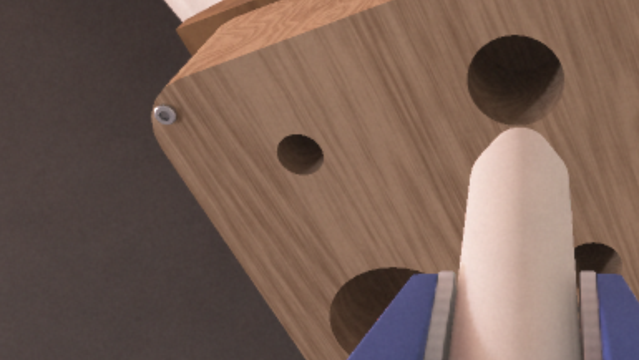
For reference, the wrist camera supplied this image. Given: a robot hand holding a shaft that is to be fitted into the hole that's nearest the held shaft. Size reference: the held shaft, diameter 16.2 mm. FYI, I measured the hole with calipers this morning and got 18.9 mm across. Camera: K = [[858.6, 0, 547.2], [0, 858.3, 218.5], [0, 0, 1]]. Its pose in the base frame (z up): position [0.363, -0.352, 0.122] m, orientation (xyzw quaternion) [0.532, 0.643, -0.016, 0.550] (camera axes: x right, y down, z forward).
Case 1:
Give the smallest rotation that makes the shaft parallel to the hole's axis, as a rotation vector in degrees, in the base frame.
[1, 0, 1]
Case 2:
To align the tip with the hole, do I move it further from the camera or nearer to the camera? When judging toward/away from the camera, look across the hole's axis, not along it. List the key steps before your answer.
Tip at [520, 154], hole at [515, 81]
Gap along the axis ≈ 23.0 mm
Pushed straight in, it lands at [523, 97]
Its miss has a component of 15.7 px further from the camera
Scale that way ≈ 4.75 px/mm
Offset = 15.7 / 4.75 = 3.3 mm
So: nearer
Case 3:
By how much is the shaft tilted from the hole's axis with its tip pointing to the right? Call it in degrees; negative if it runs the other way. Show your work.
Tip at [520, 154]
50 mm back along its center line: [515, 350]
If it were straight, that would be at [509, 346]
The difference has a component of 6.4 px to the right
At about 8.08 px/mm, that's 6.4 / 8.08 = 0.8 mm
Its rear end leans asin(0.8 / 50) = 1° that way, so its tip points to the left
So: -1
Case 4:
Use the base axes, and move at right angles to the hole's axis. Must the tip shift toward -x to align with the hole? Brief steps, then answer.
Move to the right ≈ -1.7 mm, along [0.25, 0.67, -0.70]
Move further from the camera ≈ -3.3 mm, along [0.95, -0.01, 0.32]
x: -1.7 × 0.25 + -3.3 × 0.95 = -3.6 mm
So: yes
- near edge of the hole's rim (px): [518, 35]
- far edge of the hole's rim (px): [513, 125]
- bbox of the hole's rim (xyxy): [467, 35, 564, 125]
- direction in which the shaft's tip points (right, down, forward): [-0.01, -0.55, 0.84]
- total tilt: 1 degree
